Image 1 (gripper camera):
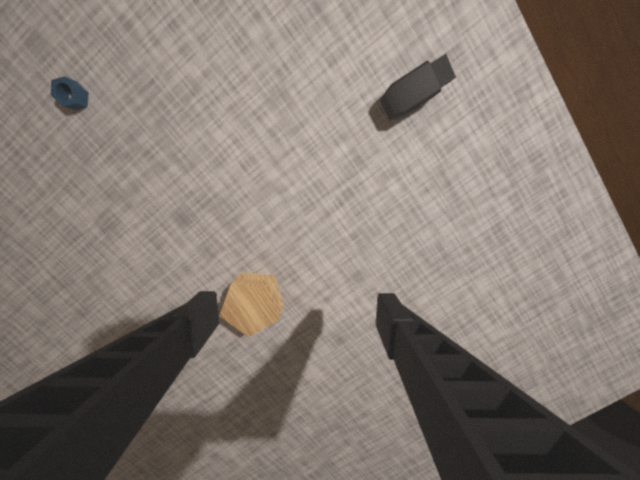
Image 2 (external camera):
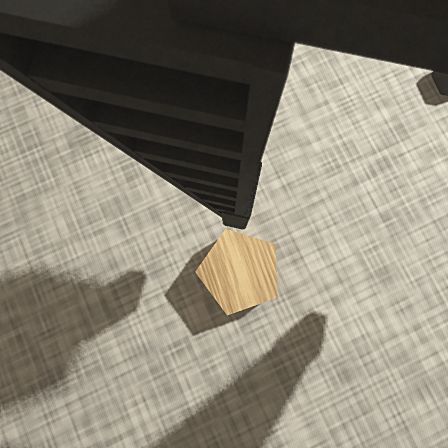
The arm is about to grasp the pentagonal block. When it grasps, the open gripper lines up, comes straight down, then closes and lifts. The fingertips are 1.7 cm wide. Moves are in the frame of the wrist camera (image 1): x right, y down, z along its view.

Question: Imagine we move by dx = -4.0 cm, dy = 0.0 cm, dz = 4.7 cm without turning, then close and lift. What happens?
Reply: It's held firmly, and lifts cleanly.
